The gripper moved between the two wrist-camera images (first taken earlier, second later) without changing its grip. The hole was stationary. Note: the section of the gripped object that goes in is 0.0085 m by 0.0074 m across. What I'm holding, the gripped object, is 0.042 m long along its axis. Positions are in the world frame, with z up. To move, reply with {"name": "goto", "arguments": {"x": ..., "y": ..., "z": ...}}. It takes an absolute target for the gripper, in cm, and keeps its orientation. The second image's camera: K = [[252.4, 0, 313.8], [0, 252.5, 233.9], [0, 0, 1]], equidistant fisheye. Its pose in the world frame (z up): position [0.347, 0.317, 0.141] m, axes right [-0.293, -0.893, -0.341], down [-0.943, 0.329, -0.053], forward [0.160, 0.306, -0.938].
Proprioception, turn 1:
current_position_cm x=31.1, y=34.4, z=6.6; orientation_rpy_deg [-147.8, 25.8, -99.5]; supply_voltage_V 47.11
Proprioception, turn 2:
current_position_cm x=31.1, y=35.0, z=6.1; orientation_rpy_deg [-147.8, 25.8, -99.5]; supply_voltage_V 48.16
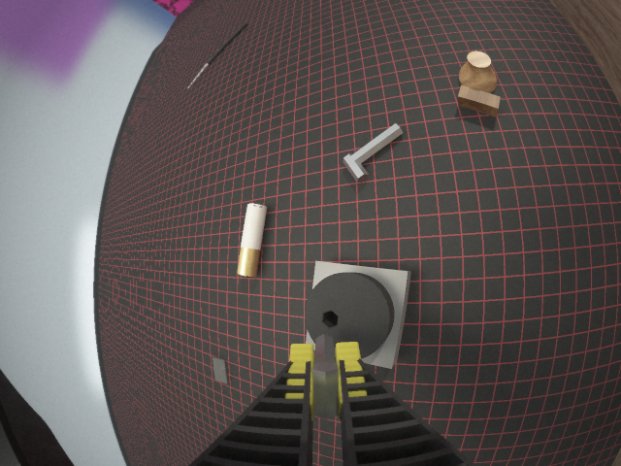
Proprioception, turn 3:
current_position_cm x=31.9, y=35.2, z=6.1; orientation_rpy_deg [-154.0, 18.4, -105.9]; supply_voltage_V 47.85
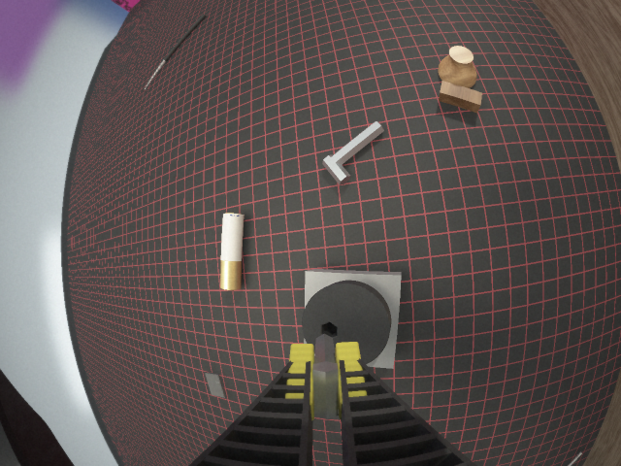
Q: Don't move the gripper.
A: {"name": "goto", "arguments": {"x": 31.9, "y": 35.2, "z": 6.1}}

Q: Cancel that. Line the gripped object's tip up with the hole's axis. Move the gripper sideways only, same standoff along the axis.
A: {"name": "goto", "arguments": {"x": 32.1, "y": 35.2, "z": 6.1}}

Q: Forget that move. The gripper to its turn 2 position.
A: {"name": "goto", "arguments": {"x": 31.1, "y": 35.0, "z": 6.1}}
